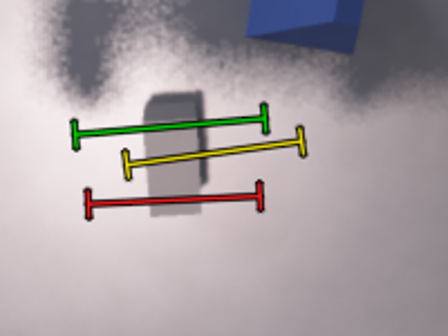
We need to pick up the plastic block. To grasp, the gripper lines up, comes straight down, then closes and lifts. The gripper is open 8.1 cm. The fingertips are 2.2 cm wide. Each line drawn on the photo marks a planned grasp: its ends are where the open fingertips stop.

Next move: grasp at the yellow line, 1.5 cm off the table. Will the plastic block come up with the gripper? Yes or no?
Yes
